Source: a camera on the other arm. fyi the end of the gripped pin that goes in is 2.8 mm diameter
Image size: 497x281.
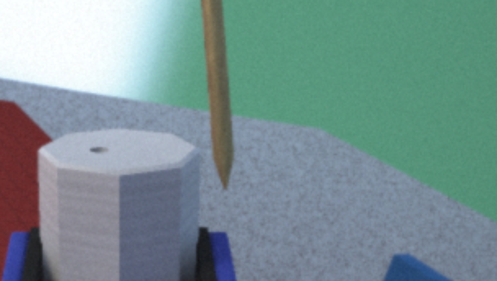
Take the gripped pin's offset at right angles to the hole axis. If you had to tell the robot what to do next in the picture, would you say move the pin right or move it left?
I'd say move it left.
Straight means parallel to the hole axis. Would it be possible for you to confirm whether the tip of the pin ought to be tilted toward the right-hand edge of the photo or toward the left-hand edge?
It ought to be tilted toward the left-hand edge.
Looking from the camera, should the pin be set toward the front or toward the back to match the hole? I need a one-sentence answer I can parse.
It should be set toward the back.
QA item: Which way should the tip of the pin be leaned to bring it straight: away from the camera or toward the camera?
The tip should be leaned 15° away from the camera.
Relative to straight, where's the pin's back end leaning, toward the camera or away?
It's leaning away from the camera.
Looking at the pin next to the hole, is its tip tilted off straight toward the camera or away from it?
Its tip is tilted off toward the camera.
